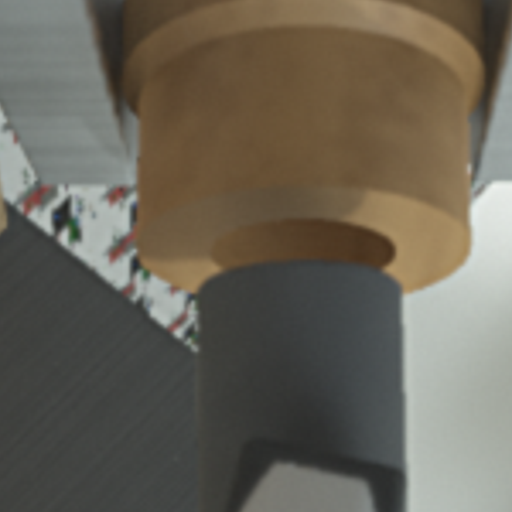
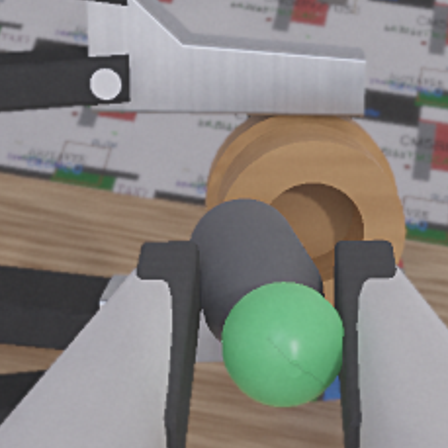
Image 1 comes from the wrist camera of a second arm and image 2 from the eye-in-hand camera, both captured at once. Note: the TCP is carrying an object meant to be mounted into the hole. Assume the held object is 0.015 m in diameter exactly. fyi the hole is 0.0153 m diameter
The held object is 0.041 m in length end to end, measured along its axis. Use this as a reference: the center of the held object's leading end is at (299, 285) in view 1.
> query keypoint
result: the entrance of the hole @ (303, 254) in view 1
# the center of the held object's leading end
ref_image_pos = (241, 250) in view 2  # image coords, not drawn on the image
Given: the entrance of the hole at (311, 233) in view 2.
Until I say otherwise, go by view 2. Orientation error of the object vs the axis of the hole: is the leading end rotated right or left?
left
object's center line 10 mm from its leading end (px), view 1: (301, 421)
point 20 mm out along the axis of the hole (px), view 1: (304, 495)
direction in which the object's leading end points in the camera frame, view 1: [-0.01, -0.99, 0.13]
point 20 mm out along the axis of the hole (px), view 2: (327, 279)
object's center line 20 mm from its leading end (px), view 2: (263, 298)
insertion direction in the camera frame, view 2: [-0.06, -0.30, 0.95]
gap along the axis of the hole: 6 mm
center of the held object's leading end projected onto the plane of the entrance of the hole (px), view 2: (240, 236)
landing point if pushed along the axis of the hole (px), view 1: (299, 203)
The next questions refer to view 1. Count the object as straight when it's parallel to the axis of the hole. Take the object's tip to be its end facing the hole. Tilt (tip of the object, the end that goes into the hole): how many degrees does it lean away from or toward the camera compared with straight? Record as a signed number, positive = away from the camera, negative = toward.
-5°
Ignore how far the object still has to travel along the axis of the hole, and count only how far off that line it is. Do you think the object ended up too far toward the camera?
Yes
